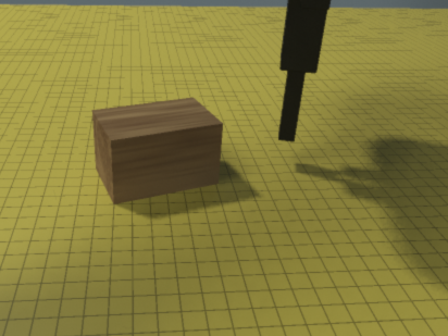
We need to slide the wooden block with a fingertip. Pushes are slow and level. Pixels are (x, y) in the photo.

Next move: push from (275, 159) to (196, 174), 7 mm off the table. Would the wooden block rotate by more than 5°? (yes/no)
yes
